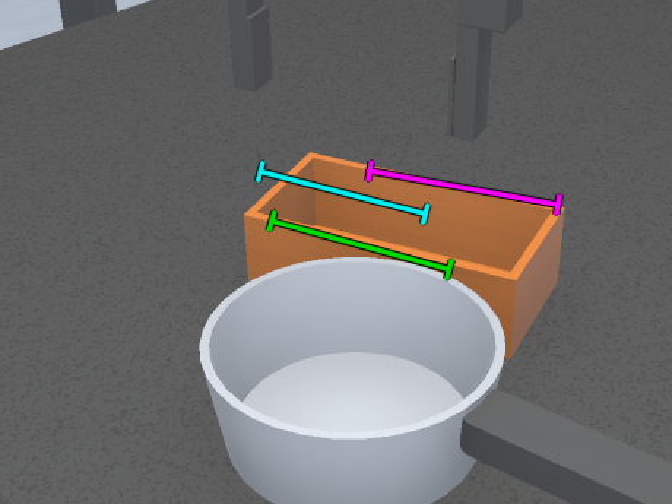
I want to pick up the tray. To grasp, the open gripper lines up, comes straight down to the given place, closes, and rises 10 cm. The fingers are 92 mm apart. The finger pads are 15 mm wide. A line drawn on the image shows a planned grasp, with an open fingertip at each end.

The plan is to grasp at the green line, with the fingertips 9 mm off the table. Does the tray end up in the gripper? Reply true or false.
true
